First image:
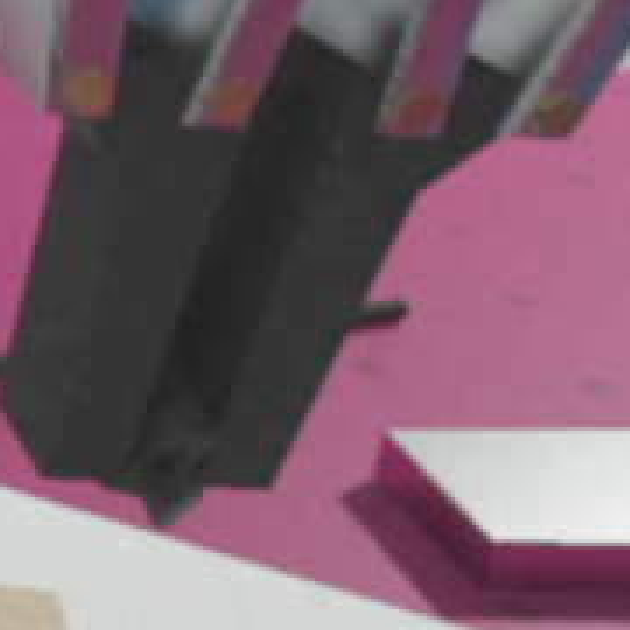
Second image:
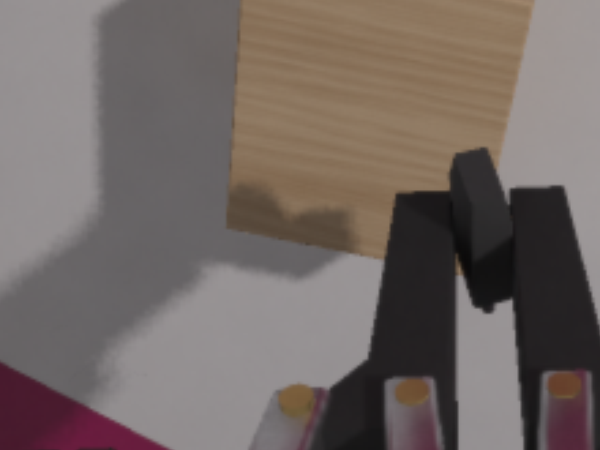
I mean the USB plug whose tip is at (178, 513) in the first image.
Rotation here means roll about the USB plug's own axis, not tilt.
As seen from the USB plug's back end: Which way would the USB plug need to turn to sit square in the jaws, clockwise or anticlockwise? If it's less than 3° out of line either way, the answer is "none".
clockwise
